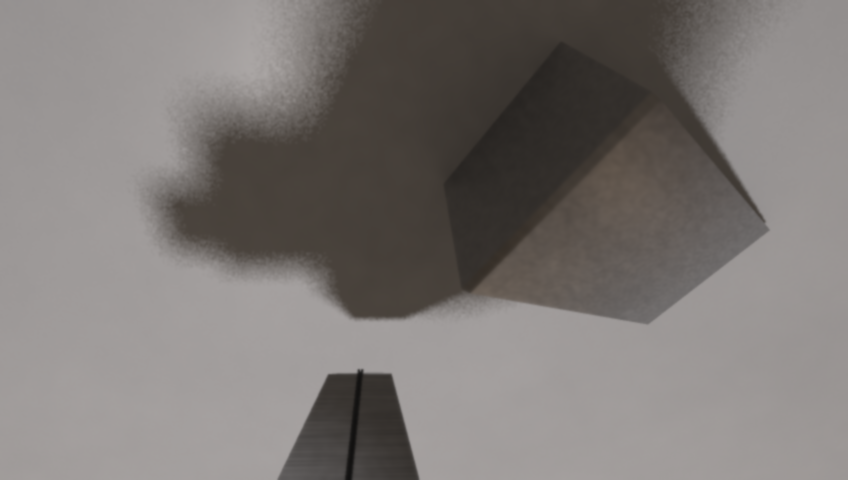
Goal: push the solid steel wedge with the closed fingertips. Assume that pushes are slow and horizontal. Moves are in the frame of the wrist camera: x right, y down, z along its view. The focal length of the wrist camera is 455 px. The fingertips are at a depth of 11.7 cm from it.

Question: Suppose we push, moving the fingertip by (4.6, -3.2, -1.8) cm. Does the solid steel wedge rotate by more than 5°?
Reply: No

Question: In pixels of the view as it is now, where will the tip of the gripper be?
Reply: (562, 268)

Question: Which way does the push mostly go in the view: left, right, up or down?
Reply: right

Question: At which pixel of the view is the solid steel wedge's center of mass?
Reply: (600, 208)

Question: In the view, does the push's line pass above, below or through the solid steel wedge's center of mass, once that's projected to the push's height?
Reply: Through it

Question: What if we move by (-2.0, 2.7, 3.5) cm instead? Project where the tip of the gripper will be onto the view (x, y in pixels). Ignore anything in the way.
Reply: (317, 432)
